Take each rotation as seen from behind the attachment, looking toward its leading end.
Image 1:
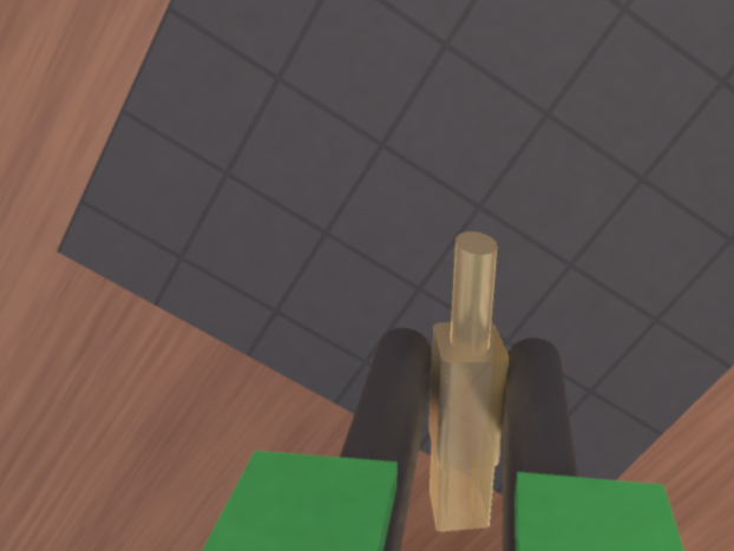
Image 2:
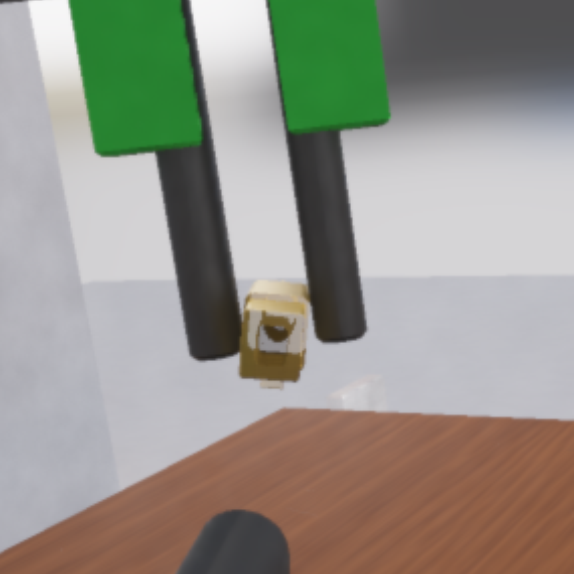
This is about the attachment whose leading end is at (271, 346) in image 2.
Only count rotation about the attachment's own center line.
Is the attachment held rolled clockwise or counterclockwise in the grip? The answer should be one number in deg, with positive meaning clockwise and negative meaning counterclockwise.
-13
